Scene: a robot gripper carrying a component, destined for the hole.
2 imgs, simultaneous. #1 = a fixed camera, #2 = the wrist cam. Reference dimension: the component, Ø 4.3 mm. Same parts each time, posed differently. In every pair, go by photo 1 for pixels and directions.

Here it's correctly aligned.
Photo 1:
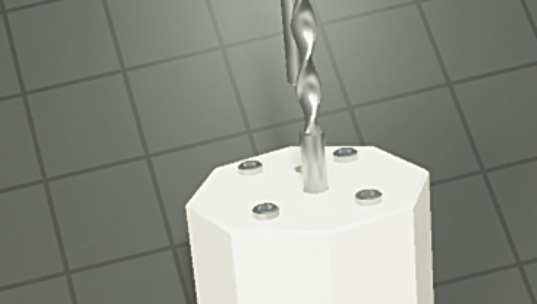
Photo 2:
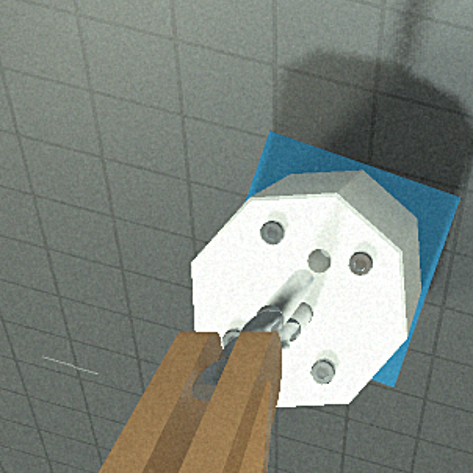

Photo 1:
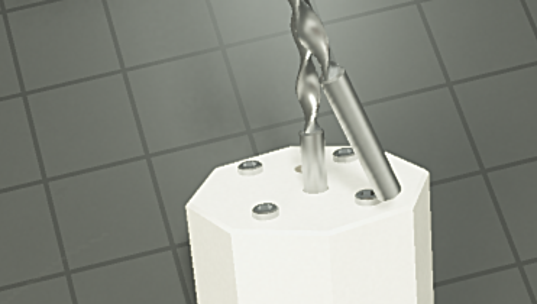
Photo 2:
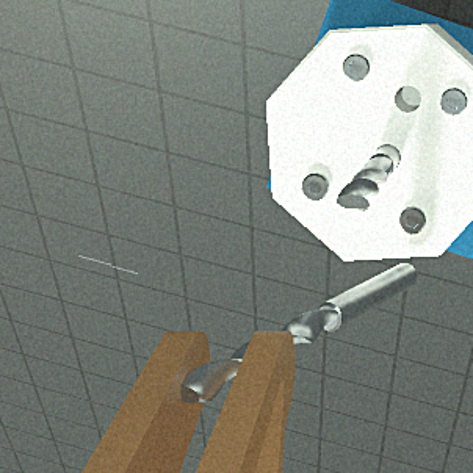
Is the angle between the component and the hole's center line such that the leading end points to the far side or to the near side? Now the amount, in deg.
far side, 12°
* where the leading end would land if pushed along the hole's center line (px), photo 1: (391, 217)
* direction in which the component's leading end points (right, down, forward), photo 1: [0.45, 0.70, 0.55]

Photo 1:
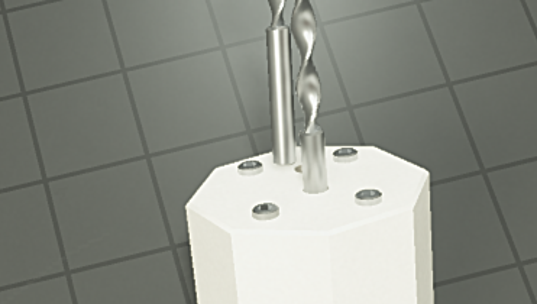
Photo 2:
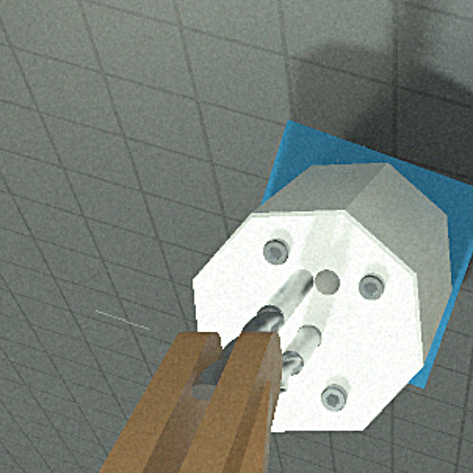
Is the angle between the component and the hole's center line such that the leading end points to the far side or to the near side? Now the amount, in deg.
near side, 8°
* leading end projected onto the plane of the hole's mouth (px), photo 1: (285, 172)
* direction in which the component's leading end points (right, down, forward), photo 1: [0.07, 0.94, 0.33]

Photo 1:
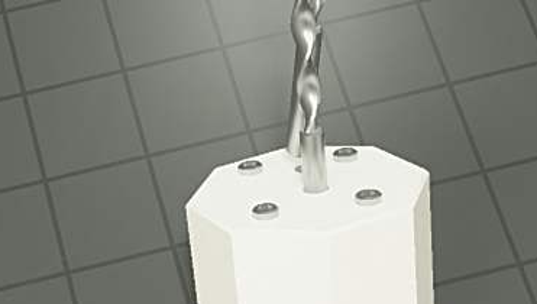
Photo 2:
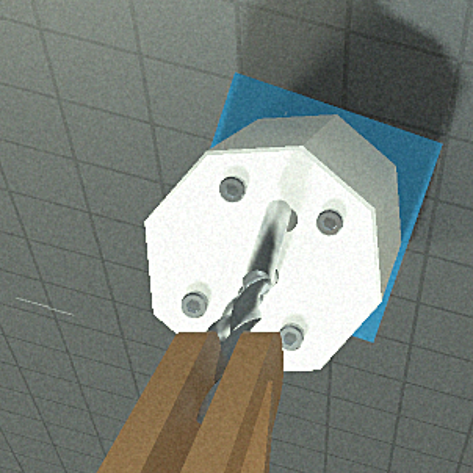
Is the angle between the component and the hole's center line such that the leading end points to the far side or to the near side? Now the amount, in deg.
far side, 9°
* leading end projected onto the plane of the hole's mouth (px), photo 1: (298, 165)
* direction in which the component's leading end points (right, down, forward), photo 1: [-0.05, 0.80, 0.60]
